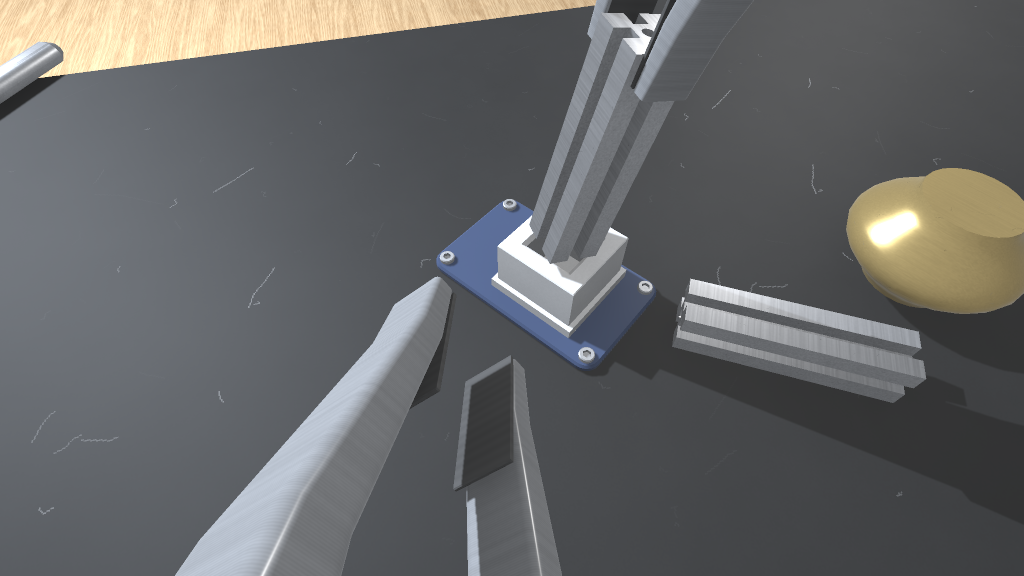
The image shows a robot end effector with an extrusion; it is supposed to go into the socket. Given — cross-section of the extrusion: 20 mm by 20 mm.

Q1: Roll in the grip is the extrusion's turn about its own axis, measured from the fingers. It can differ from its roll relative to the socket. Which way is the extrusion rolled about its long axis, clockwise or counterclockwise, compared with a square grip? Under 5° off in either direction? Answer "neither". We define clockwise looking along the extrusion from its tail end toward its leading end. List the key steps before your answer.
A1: Across its leading end, its midline runs from (539, 243) to (584, 236)
Square in the fingers, that would run from (539, 243) to (584, 236)
So it's rolled about 0°
So: neither
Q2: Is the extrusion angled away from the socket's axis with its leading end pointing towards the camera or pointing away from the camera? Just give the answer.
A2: Towards
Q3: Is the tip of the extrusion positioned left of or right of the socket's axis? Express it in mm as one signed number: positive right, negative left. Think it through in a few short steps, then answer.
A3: Leading end at (562, 240), socket at (563, 241)
Gap along the axis ≈ 2.6 mm
Pushed straight in, it lands at (561, 244)
Its miss has a component of 1.4 px left
Scale that way ≈ 2.58 px/mm
Offset = 1.4 / 2.58 = 0.5 mm
So: -0.5
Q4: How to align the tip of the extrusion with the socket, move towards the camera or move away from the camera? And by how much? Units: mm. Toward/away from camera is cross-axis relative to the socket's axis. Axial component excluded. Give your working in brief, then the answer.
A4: Leading end at (562, 240), socket at (563, 241)
Gap along the axis ≈ 2.6 mm
Pushed straight in, it lands at (561, 244)
Its miss has a component of 3.4 px towards the camera
Scale that way ≈ 1.95 px/mm
Offset = 3.4 / 1.95 = 1.7 mm
So: Away, 1.7 mm
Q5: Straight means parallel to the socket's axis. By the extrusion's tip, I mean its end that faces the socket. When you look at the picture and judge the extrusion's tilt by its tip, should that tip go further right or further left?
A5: The tip should go further right.
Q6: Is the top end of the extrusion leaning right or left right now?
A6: Right
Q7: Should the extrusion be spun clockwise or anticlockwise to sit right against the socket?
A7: anticlockwise
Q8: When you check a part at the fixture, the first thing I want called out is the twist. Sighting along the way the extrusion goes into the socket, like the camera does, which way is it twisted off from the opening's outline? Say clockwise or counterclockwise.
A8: clockwise
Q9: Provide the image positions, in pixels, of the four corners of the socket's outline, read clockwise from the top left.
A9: (526, 243), (558, 214), (600, 239), (568, 270)
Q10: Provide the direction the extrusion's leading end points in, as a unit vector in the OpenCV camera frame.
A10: [-0.21, 0.60, 0.77]
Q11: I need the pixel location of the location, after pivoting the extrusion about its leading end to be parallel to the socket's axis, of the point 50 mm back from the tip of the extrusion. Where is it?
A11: (575, 134)
